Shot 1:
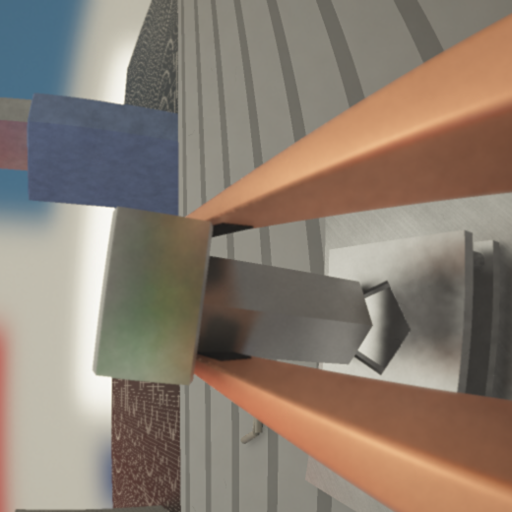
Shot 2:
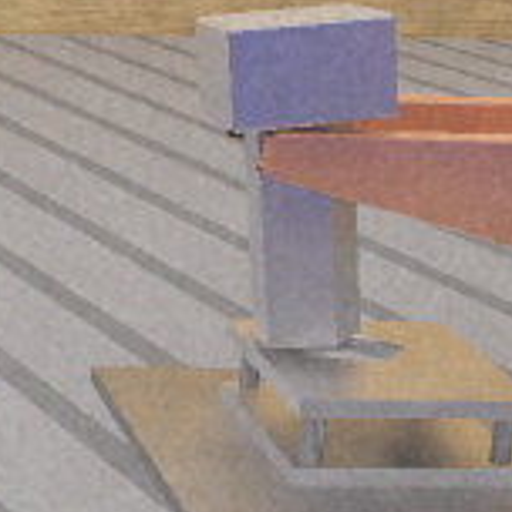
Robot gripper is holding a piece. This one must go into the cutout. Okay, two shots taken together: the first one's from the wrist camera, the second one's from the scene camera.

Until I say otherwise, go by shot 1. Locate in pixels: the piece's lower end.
[347, 322]
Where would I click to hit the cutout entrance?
[374, 327]
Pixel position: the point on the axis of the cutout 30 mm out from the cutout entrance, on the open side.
[294, 324]
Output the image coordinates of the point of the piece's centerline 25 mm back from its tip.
[277, 313]
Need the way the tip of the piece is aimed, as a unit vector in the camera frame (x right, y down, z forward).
[0.97, 0.13, 0.20]
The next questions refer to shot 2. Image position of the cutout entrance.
[347, 347]
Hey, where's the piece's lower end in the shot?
[305, 337]
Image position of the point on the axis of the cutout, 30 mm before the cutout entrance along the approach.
[360, 224]
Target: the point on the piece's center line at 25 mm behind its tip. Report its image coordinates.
[301, 234]
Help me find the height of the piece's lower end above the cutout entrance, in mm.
2.1 mm
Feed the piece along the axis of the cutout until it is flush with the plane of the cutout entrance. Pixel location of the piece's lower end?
[305, 345]
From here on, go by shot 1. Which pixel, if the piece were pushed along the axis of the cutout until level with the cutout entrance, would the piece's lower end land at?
[351, 322]
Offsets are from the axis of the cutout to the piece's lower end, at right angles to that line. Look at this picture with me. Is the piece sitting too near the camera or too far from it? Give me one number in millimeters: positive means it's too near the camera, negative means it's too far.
-10.3 mm
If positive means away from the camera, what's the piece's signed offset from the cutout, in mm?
+10.3 mm
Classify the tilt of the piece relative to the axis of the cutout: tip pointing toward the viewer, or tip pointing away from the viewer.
toward
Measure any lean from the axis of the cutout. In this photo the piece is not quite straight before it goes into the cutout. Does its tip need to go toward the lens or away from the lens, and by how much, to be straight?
Away from the lens, 7°
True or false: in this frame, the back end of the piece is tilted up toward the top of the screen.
True
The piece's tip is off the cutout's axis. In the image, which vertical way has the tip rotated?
Down
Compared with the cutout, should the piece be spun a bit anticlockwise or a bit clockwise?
anticlockwise
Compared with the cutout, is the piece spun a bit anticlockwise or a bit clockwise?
clockwise
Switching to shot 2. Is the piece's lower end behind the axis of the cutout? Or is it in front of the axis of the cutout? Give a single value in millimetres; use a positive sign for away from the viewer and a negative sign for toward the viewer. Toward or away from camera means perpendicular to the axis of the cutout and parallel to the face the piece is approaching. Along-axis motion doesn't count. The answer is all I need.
-2.2
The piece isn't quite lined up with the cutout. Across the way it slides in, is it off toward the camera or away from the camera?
toward
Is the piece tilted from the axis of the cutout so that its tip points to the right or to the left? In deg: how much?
right, 8°
